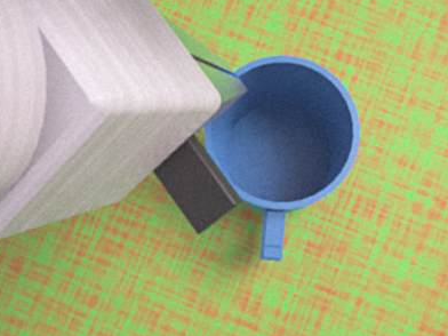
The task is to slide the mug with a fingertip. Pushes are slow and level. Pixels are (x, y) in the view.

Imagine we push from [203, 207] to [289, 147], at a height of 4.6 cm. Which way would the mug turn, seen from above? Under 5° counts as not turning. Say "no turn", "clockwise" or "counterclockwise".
no turn
